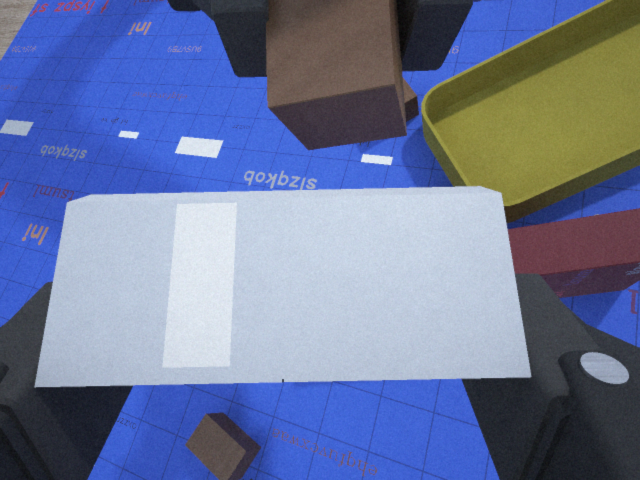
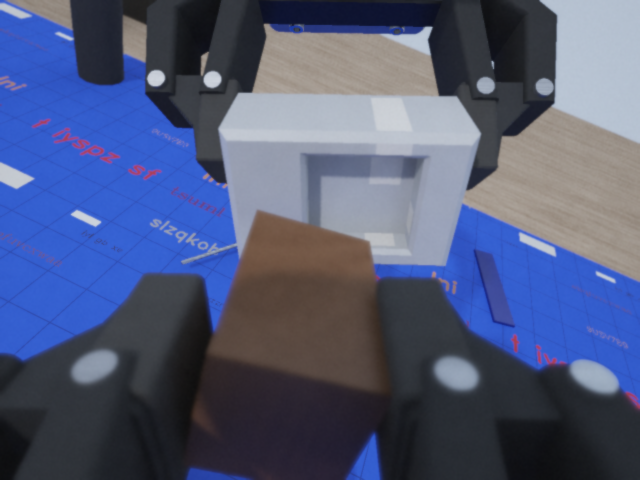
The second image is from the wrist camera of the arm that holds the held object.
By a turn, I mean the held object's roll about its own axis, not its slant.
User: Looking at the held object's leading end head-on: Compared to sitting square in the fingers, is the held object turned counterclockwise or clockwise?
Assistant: counterclockwise

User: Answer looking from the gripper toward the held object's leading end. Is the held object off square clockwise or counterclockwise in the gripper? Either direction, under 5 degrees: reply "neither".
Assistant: clockwise

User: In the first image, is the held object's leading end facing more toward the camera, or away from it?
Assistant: toward
